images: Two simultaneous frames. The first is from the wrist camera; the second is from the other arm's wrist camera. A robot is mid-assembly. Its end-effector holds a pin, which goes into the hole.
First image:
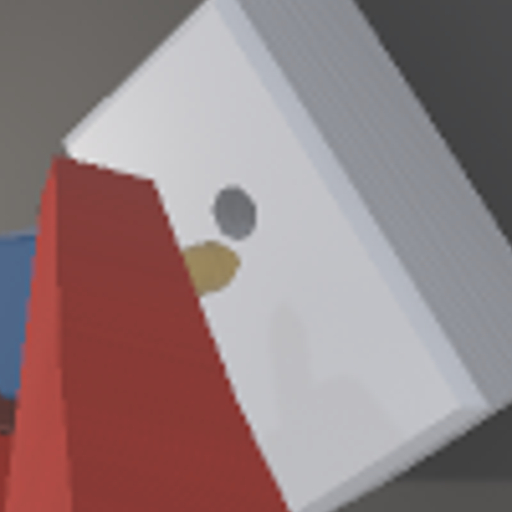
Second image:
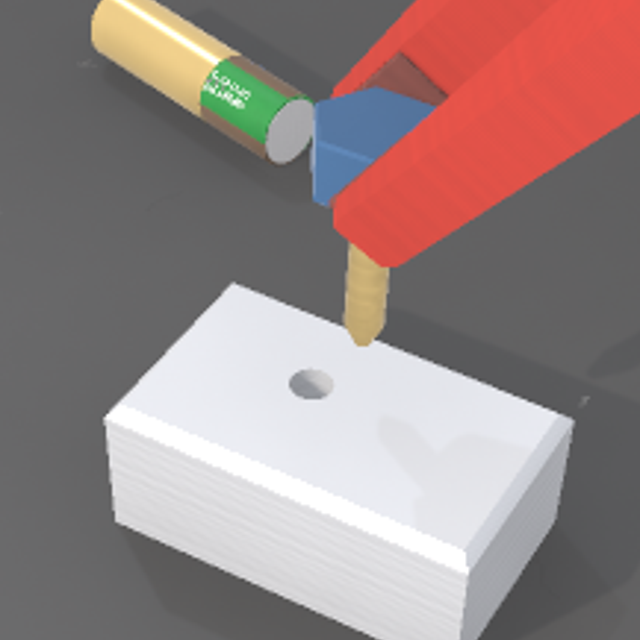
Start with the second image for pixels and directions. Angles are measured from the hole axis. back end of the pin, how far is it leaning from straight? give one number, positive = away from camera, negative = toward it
+3°
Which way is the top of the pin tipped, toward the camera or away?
away
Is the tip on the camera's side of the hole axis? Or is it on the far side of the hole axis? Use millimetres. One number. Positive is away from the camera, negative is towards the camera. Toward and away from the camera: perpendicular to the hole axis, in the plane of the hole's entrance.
-0.2
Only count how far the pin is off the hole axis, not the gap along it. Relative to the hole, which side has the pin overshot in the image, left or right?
Right
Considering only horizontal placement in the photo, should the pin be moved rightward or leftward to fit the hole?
It should be moved leftward.
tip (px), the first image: (231, 260)
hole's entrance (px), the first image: (234, 213)
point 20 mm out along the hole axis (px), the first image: (125, 246)
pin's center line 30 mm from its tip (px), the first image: (61, 310)
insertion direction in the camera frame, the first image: [0.67, -0.14, 0.73]
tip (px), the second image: (362, 341)
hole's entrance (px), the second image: (311, 384)
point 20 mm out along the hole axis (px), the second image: (314, 278)
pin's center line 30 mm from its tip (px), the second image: (377, 161)
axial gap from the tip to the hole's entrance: 9.0 mm
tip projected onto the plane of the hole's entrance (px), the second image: (359, 387)
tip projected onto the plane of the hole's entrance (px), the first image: (277, 245)
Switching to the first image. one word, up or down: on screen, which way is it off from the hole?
down
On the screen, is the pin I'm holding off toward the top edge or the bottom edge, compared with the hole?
bottom
